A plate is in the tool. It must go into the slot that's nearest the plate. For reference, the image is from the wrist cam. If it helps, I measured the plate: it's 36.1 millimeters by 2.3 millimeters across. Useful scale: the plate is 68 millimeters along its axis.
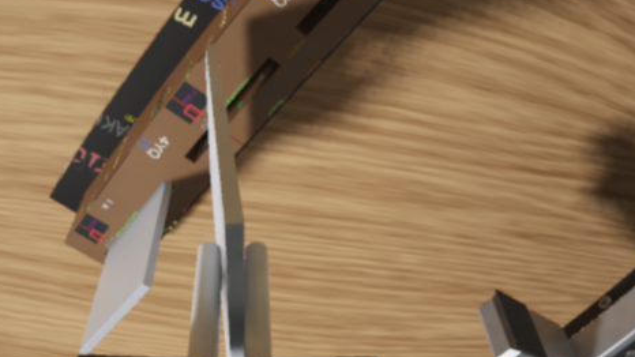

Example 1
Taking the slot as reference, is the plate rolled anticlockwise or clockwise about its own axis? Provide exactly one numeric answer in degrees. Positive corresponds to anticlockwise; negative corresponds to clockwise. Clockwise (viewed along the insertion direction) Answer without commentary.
38

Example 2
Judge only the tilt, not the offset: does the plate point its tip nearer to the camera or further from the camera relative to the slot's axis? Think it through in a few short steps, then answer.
If it were straight, the plate would be seen about 27° from end-on
It's seen about 25° from end-on
Its rear end leans 27 - 25 = 2° nearer to the camera, so its tip points further from the camera
Answer: further

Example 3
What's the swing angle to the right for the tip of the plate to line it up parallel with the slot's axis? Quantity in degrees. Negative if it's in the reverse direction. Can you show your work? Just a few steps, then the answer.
Tip at [212, 114]
50 mm back along its center line: [227, 244]
If it were straight, that would be at [195, 250]
The difference has a component of 30.7 px to the right
At about 6.11 px/mm, that's 30.7 / 6.11 = 5.0 mm
Its rear end leans asin(5.0 / 50) = 6° that way, so its tip points to the left
Answer: 6

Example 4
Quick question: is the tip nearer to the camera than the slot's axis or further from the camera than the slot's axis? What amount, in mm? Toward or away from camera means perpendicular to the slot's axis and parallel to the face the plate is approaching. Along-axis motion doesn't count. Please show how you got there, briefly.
Tip at [212, 114], slot at [229, 112]
Gap along the axis ≈ 9.1 mm
Pushed straight in, it lands at [214, 98]
Its miss has a component of 12.6 px nearer to the camera
Scale that way ≈ 3.41 px/mm
Offset = 12.6 / 3.41 = 3.7 mm
Answer: nearer, 3.7 mm

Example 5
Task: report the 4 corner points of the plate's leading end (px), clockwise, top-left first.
[205, 44], [215, 43], [219, 176], [210, 176]

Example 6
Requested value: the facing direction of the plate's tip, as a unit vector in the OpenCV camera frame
[-0.09, -0.57, 0.81]

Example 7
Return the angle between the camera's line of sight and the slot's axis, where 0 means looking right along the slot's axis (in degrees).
26 deg
